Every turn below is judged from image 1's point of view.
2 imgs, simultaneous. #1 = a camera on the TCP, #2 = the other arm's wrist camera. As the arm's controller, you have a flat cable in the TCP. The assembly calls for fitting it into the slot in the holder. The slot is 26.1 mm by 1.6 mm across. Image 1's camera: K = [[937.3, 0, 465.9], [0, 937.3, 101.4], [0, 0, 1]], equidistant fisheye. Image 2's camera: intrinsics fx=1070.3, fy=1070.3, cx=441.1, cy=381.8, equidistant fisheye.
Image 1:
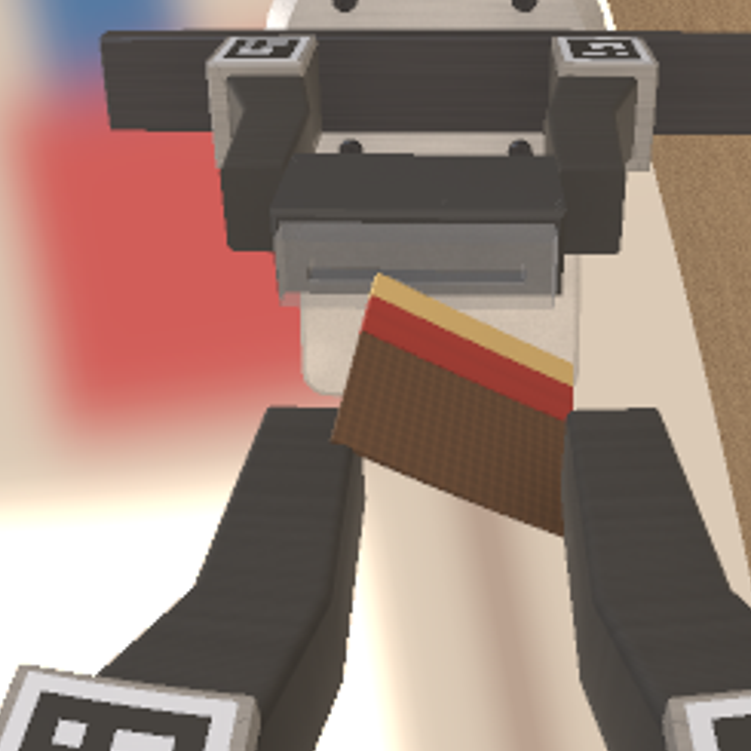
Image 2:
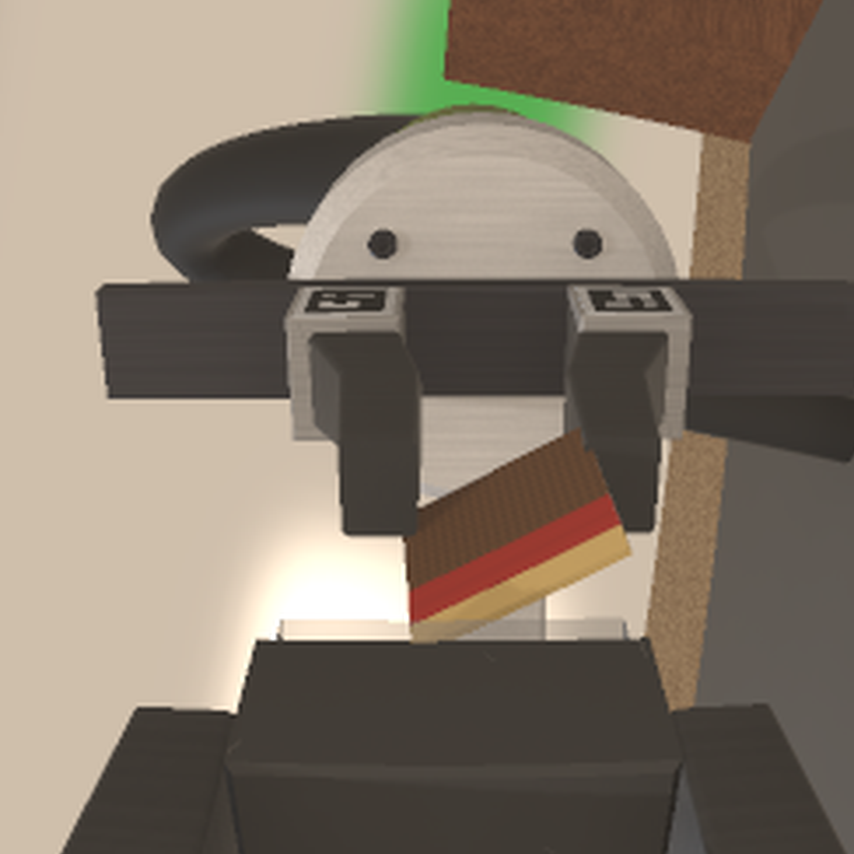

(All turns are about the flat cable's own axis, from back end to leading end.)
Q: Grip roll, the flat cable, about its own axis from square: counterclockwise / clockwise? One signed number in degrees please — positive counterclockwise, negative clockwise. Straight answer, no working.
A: -28.2
